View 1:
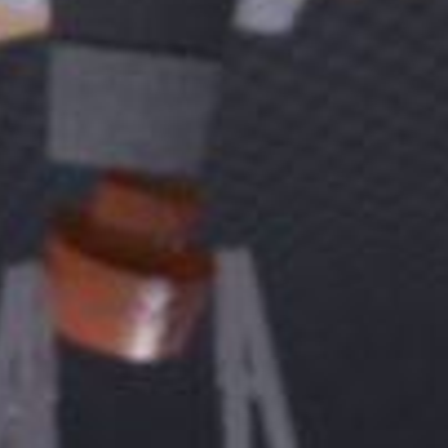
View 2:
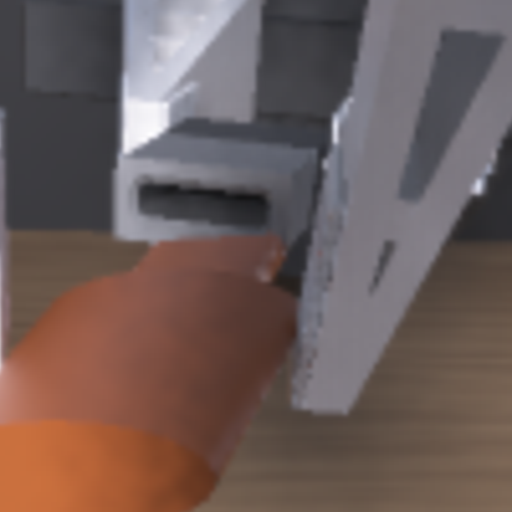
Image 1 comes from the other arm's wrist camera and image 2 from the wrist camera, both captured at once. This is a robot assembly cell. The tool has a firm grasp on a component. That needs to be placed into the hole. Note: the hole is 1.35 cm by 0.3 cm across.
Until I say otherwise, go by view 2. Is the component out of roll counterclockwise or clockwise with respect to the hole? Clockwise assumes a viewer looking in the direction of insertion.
Counterclockwise

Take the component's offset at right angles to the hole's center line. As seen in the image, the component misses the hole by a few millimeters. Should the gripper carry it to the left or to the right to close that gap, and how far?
To the left, 4 mm

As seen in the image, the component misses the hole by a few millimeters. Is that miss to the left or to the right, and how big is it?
To the right, 4 mm

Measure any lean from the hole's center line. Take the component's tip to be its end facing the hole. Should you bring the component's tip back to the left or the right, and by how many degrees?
The left, 4°

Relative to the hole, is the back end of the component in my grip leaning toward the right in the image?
No

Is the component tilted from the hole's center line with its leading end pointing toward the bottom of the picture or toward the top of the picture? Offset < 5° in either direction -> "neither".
Up

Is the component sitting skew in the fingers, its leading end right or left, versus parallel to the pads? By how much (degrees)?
16° right

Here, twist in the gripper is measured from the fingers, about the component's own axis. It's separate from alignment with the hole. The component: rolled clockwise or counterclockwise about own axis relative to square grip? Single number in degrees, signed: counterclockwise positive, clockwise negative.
+14

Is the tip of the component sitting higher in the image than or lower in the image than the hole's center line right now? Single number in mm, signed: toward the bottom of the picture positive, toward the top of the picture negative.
+2

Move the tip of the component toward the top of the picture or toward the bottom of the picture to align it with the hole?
Up
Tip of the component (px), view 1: [150, 186]
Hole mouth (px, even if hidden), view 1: [125, 143]
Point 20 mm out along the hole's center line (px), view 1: [113, 253]
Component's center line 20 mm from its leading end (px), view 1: [129, 261]
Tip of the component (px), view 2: [218, 251]
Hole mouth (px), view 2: [201, 207]
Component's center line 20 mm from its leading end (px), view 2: [154, 344]
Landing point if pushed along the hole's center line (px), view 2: [236, 232]
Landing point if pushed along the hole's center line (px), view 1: [158, 133]

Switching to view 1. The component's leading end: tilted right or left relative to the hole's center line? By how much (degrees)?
4° right

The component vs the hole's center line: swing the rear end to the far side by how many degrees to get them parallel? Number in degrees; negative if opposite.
-10

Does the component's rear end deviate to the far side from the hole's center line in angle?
Yes
